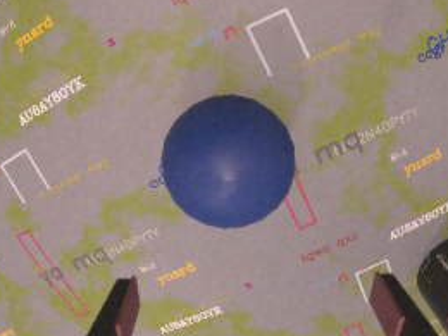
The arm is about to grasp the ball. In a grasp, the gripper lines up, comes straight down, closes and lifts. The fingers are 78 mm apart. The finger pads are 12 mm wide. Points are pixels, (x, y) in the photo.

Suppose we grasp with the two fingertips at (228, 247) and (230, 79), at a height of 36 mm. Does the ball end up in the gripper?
Yes
